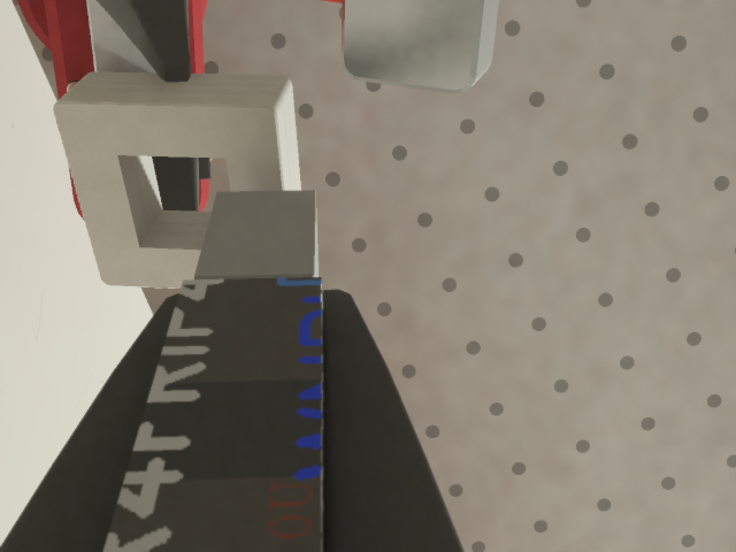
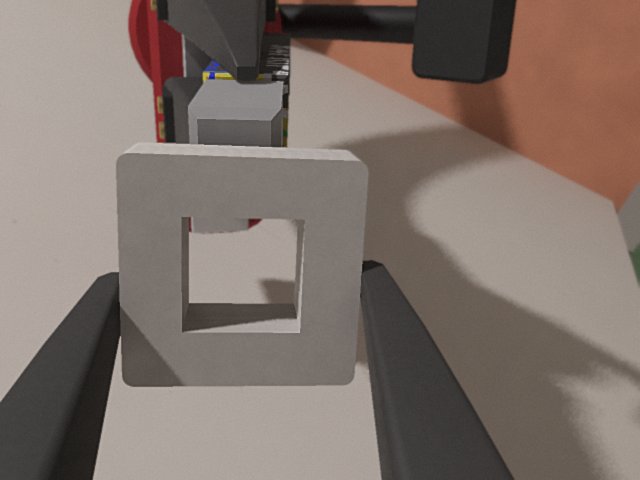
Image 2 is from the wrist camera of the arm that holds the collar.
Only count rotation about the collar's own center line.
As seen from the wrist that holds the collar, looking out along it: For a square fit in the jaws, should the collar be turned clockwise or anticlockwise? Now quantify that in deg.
Anticlockwise, 5.0°
